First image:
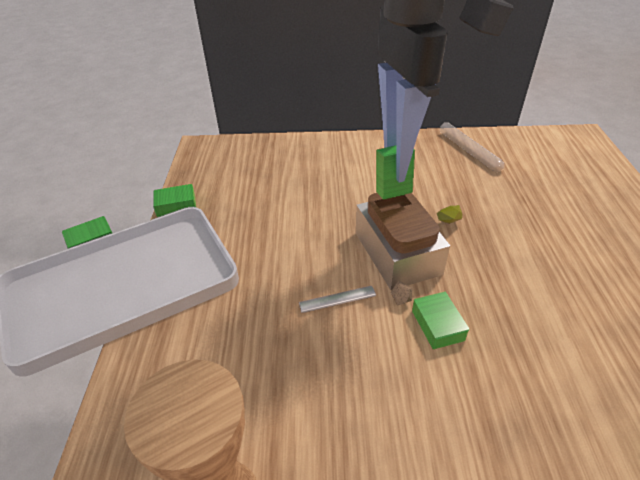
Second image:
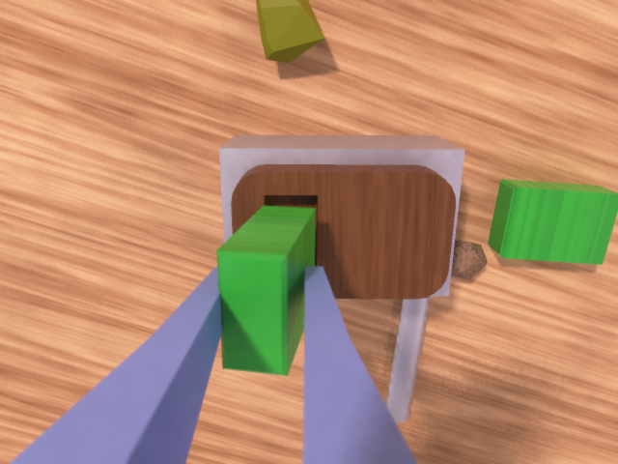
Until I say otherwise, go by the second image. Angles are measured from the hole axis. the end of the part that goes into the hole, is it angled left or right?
right
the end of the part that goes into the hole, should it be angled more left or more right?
left
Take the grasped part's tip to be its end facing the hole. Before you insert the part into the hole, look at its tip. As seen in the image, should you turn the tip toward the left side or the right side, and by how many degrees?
The left side, 10 degrees
